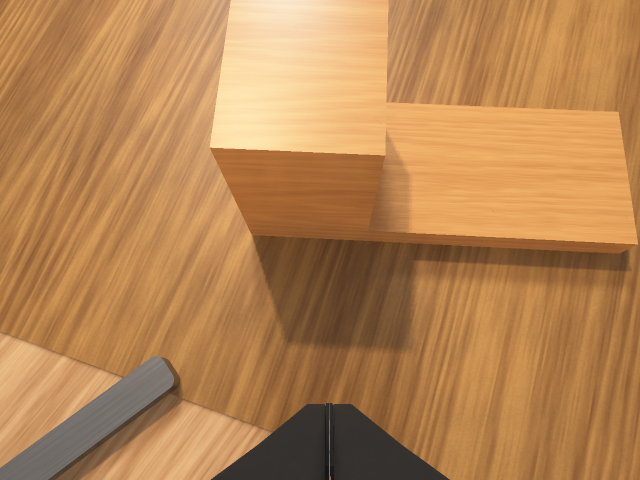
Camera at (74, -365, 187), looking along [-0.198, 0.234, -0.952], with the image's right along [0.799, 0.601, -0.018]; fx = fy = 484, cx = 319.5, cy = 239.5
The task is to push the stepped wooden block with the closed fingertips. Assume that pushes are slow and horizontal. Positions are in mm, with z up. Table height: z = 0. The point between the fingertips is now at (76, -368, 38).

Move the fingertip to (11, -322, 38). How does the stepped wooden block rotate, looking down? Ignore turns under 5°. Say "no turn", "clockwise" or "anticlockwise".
clockwise
